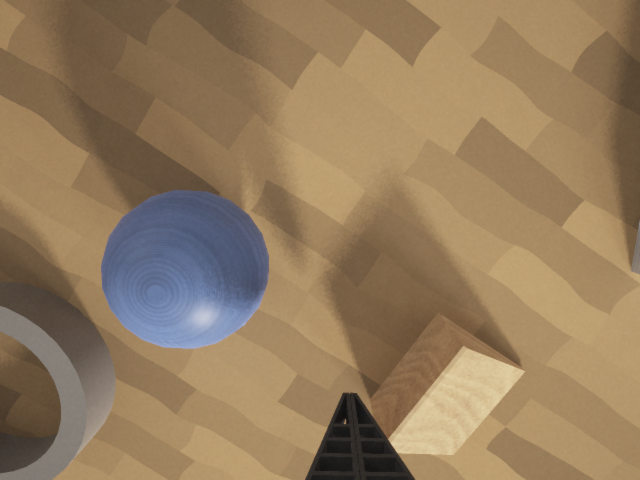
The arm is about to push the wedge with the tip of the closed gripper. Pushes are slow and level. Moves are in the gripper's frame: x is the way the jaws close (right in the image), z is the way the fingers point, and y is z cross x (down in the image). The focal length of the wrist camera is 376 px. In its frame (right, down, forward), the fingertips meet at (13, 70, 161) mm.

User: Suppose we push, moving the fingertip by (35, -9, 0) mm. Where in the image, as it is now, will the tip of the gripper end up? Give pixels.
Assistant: (432, 385)

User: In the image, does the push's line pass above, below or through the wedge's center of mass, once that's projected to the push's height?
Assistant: Above it

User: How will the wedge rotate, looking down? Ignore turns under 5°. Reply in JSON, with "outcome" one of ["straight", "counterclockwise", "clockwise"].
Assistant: {"outcome": "clockwise"}

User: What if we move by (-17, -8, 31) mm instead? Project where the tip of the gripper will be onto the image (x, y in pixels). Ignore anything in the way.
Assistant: (312, 352)

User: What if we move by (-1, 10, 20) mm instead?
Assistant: (345, 396)
